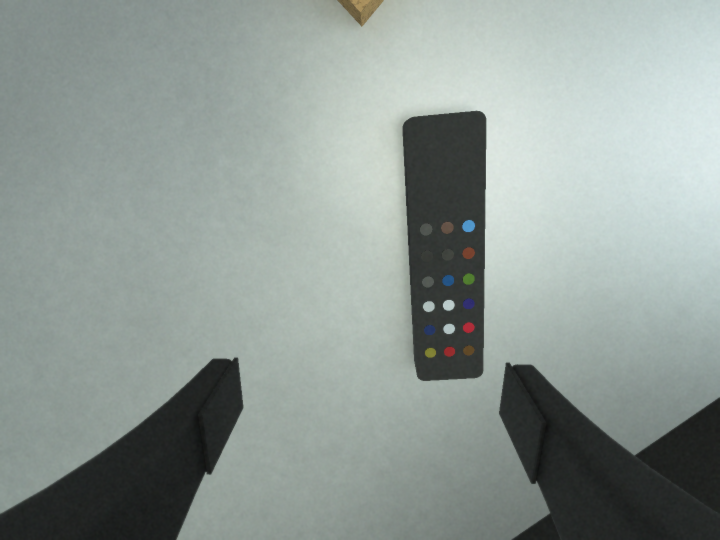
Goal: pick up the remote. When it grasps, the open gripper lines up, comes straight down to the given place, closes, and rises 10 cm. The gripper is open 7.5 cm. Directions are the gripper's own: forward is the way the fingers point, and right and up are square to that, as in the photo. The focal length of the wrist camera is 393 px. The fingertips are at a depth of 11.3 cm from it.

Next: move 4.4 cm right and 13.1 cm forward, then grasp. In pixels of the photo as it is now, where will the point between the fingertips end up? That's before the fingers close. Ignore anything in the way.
[445, 256]

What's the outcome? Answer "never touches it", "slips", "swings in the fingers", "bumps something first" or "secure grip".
secure grip
